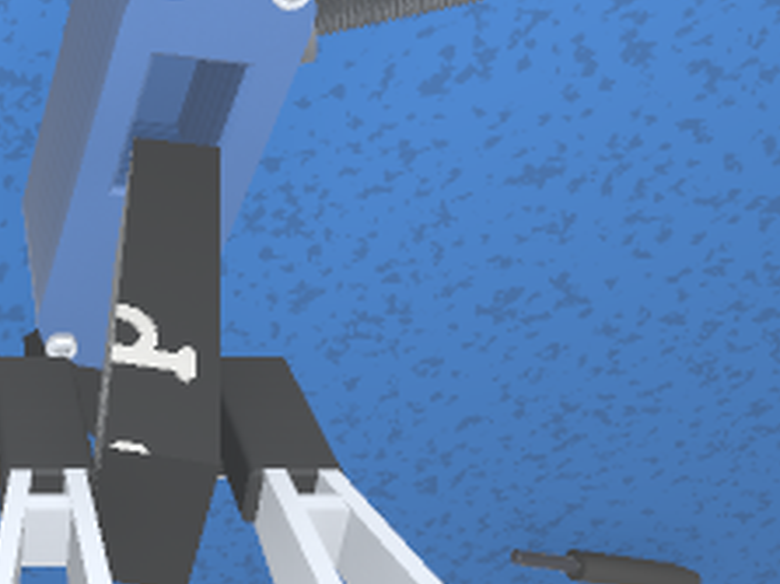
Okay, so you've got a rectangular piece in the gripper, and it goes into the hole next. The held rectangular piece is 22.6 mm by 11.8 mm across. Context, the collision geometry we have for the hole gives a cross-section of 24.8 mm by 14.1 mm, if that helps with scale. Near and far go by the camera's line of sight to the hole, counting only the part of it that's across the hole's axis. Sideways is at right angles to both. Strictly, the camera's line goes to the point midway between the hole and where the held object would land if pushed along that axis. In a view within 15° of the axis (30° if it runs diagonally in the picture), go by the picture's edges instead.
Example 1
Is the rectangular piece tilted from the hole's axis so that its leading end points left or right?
Right
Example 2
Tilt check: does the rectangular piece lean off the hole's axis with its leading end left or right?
Right
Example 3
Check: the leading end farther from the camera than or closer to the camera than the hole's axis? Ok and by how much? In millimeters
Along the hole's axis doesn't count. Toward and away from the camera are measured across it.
2.3 mm farther
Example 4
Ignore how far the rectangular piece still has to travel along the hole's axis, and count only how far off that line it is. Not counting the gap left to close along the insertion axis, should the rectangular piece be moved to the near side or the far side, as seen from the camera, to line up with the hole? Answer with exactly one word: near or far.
near
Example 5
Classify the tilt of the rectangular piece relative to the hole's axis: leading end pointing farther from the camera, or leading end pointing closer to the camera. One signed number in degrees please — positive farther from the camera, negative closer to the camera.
6
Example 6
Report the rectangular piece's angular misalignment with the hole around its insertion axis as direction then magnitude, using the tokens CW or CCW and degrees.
CCW 7
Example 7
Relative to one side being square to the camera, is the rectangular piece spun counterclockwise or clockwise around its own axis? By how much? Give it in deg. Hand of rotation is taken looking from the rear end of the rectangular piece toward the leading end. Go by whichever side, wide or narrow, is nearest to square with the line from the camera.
6° clockwise
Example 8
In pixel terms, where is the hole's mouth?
(179, 131)
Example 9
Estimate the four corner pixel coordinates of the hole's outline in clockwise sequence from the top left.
(155, 58), (249, 68), (200, 198), (114, 190)
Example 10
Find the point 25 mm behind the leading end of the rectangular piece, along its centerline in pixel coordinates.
(158, 320)
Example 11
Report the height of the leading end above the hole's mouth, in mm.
13.0
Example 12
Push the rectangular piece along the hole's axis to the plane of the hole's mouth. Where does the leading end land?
(149, 152)
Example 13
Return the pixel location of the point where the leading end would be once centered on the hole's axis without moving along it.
(195, 184)
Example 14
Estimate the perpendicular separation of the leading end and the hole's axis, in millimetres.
5.6
